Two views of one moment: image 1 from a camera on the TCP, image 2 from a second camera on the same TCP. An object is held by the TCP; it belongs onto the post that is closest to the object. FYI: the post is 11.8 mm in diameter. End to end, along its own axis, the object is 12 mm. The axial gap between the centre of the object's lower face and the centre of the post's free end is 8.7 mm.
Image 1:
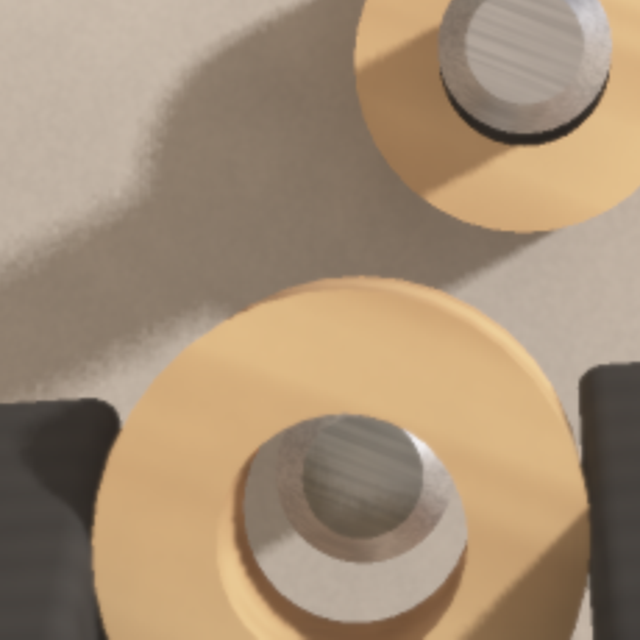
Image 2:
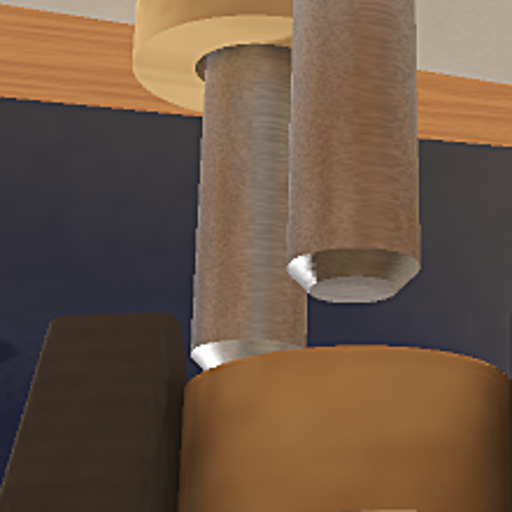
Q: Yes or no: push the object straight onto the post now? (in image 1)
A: Yes. It's lined up and straight, so push it straight on.
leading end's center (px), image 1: [358, 504]
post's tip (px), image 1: [362, 476]
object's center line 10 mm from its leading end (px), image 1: [345, 533]
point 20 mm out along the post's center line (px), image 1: [337, 530]
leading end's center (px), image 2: [349, 388]
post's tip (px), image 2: [353, 289]
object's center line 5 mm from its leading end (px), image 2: [349, 448]
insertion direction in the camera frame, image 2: [-0.04, -0.88, 0.48]
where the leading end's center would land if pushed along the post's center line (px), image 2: [349, 288]
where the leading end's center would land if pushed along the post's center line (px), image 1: [368, 482]
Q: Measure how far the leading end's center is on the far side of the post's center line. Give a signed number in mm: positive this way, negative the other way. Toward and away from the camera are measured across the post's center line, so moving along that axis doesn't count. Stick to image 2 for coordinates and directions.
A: -0.4
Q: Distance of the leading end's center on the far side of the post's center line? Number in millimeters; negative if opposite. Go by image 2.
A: -0.4
